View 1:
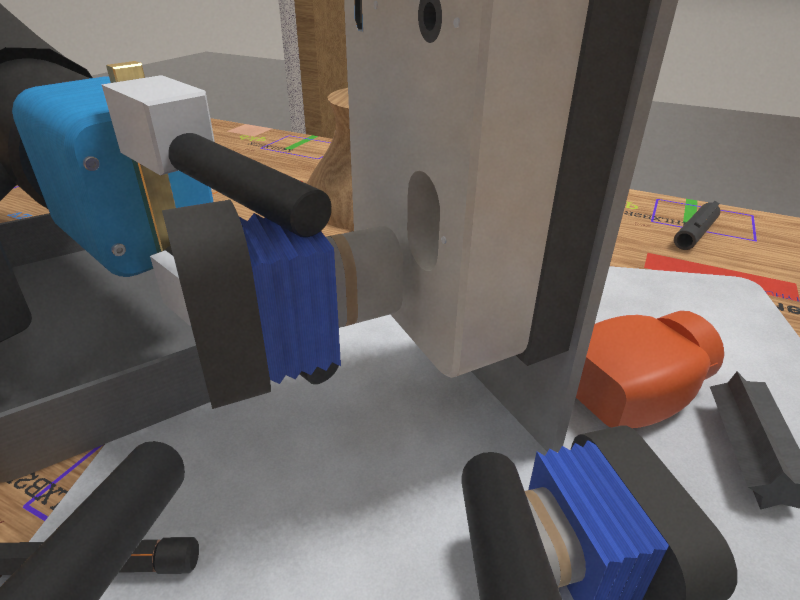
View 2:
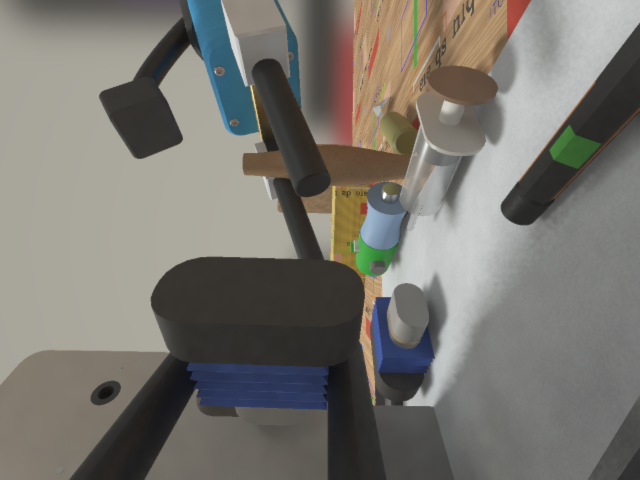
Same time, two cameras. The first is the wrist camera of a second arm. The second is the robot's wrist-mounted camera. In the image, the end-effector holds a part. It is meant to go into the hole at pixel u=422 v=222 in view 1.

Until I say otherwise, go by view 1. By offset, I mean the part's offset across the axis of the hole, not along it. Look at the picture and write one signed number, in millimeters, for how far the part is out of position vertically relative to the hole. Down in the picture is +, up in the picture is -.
+11 mm

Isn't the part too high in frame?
No

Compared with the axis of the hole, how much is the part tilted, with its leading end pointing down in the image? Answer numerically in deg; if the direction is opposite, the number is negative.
1.2

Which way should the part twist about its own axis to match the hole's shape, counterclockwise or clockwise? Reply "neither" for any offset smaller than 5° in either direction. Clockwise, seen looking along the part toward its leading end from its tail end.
neither

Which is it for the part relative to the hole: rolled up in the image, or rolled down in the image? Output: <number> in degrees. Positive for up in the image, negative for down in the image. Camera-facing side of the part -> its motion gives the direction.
-1.0

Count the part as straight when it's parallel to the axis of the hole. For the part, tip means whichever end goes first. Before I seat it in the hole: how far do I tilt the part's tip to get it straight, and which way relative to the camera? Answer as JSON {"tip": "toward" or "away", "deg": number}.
{"tip": "away", "deg": 1.9}

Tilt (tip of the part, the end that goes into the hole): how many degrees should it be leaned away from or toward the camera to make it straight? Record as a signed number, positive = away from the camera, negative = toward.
1.9°

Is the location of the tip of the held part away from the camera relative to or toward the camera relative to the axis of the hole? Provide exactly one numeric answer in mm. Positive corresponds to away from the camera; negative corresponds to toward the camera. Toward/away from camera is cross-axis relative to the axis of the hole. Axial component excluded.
15

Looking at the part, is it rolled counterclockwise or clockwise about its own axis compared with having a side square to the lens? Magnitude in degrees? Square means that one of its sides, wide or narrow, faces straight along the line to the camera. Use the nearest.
clockwise, 33.9°

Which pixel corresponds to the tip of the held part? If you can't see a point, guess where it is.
(391, 269)

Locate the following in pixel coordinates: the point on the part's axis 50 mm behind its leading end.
(223, 308)

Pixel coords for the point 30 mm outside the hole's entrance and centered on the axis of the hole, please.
(322, 244)

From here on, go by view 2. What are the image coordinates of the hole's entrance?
(233, 394)

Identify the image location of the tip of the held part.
(273, 402)

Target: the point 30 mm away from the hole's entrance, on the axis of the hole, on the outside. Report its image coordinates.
(223, 345)

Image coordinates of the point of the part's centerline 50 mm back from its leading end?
(262, 310)

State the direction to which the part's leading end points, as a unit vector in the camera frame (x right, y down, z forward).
[-0.02, 0.82, 0.57]

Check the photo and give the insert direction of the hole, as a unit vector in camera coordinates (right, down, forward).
[-0.02, 0.84, 0.54]

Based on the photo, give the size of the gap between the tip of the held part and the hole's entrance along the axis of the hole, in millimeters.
6 mm

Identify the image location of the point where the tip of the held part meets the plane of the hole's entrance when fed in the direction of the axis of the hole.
(274, 412)

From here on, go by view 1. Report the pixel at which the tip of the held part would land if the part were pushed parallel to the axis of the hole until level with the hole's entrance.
(409, 265)

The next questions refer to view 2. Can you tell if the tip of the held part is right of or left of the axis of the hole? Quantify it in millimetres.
right, 14 mm
